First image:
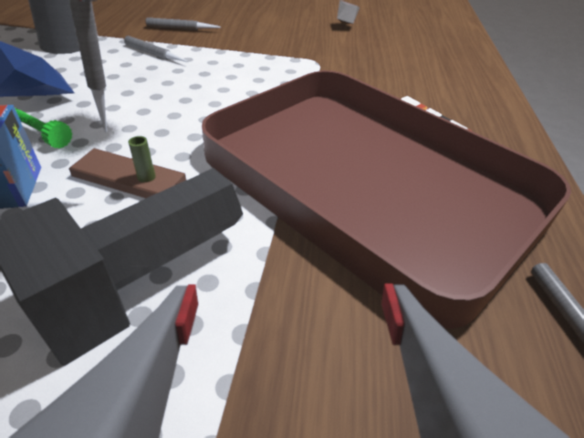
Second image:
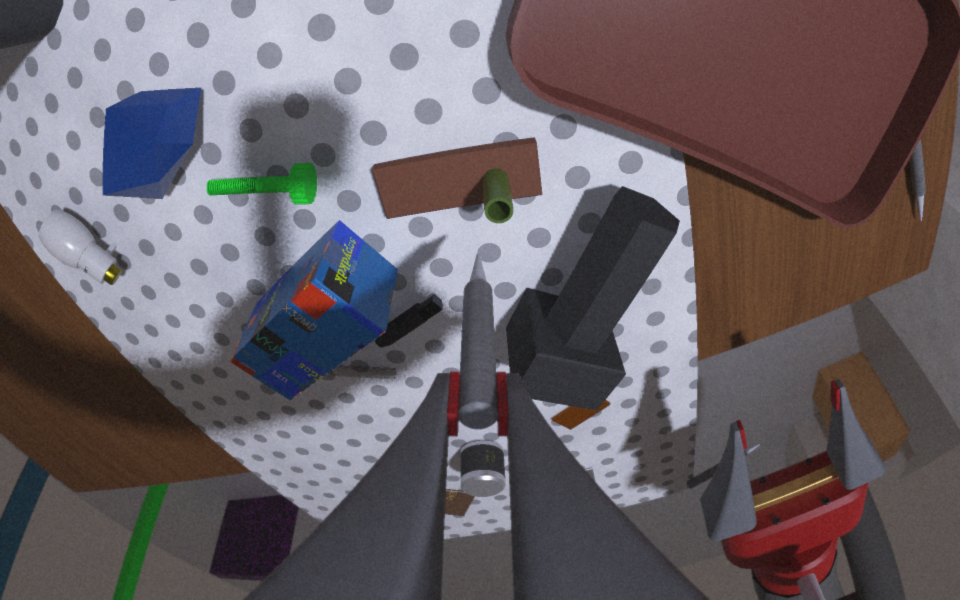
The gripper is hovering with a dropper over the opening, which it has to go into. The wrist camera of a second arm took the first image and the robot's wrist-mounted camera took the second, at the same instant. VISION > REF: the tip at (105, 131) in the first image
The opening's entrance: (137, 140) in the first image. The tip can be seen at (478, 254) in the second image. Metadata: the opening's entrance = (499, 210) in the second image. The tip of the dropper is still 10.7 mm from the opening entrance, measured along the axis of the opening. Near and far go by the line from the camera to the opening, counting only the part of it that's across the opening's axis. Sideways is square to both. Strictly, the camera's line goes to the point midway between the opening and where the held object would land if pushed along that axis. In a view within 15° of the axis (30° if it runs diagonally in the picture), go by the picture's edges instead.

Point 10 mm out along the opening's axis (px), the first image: (134, 126)
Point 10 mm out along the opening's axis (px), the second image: (500, 224)
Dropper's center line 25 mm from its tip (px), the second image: (478, 288)
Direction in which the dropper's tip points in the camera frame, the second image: [0.00, -0.55, 0.84]
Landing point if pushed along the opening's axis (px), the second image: (477, 239)
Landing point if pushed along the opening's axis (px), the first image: (110, 147)
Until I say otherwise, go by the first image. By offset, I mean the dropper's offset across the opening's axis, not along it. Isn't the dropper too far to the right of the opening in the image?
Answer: No
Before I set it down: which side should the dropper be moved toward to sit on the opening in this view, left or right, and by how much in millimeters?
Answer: Right, 15.8 millimeters
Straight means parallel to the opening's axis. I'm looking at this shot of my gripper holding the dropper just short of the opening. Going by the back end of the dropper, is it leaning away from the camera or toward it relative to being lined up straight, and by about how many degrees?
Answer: Away from the camera, 5°
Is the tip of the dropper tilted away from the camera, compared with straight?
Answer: No
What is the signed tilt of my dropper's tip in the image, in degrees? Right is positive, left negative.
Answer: -5°
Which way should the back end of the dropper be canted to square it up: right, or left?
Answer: It should be canted left.
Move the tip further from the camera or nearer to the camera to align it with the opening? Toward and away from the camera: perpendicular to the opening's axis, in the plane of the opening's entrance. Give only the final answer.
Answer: Further
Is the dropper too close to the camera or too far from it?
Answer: Too close
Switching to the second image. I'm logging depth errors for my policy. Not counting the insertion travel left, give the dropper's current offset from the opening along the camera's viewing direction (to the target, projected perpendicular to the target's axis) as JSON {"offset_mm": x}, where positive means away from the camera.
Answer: {"offset_mm": 12.9}
